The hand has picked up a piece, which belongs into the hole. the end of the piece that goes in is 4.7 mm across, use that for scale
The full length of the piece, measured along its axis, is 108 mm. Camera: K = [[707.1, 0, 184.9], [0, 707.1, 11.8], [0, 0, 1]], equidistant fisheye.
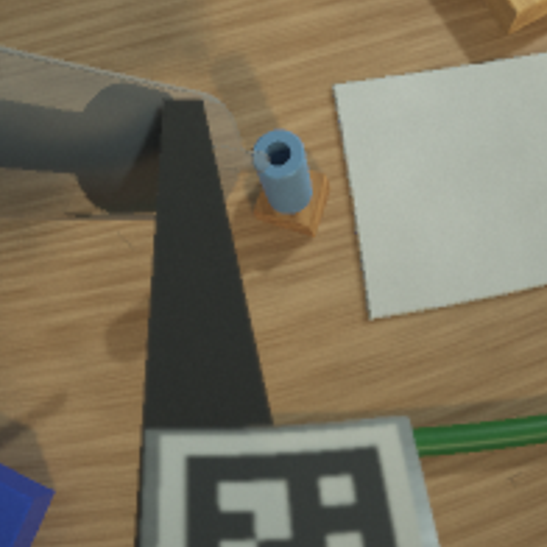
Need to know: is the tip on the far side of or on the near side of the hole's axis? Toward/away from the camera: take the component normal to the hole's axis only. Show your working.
Tip at (261, 162), hole at (277, 153)
Gap along the axis ≈ 9.4 mm
Pushed straight in, it lands at (267, 177)
Its miss has a component of 19.2 px to the near side
Scale that way ≈ 4.48 px/mm
Offset = 19.2 / 4.48 = 4.3 mm
Final answer: near side
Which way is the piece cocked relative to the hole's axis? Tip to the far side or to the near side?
far side
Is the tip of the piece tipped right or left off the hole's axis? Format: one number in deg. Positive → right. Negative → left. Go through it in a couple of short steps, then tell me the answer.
Tip at (261, 162)
50 mm back along its center line: (67, 142)
If it were straight, that would be at (213, 32)
The difference has a component of 177.1 px left
At about 7.32 px/mm, that's 177.1 / 7.32 = 24.2 mm
Its tail end leans asin(24.2 / 50) = 29° that way, so its tip points right
Final answer: 29
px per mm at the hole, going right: 4.8
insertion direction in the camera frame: [0.22, 0.53, 0.82]
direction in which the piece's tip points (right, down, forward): [0.62, 0.22, 0.75]
